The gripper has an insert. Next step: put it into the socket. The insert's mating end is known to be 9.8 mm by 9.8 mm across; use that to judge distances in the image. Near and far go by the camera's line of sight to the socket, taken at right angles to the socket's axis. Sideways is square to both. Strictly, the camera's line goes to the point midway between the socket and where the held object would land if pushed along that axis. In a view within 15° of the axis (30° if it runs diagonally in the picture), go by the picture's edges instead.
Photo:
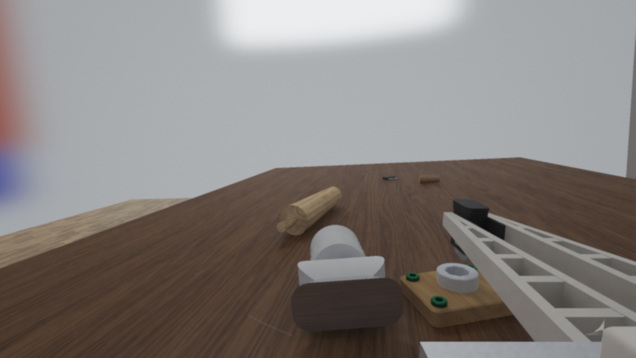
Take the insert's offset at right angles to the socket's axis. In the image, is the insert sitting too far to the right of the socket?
Yes

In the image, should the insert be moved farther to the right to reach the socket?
No

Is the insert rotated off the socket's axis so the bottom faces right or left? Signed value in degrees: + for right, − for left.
-3.5

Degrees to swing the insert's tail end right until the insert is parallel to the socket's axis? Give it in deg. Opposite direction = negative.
-3.5

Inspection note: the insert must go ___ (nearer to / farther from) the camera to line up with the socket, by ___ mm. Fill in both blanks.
Farther from, 3 mm

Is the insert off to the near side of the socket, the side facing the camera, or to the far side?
near

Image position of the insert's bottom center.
[466, 259]

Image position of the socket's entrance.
[457, 270]

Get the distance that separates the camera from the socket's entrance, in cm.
17.2 cm

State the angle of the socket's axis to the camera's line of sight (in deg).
65.7 deg

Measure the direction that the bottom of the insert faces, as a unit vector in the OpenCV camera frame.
[0.00, 0.99, 0.13]

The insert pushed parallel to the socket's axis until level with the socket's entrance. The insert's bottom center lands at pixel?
[466, 274]

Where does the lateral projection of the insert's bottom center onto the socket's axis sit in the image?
[456, 255]

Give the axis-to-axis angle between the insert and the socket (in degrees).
3.8 deg
